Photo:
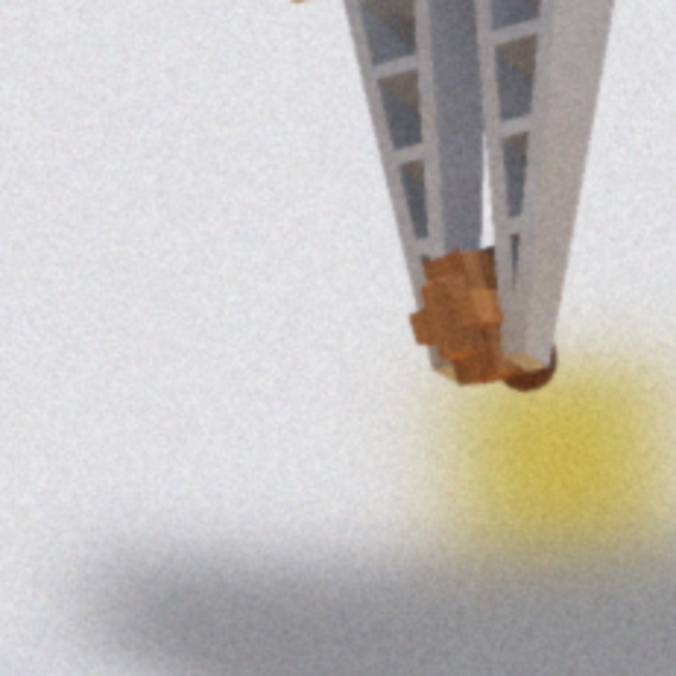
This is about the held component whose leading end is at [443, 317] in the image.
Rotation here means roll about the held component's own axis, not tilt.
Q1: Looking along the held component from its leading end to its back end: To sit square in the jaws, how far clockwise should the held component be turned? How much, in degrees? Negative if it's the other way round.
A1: 8
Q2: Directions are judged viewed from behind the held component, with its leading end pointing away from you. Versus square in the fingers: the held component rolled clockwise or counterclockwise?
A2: clockwise
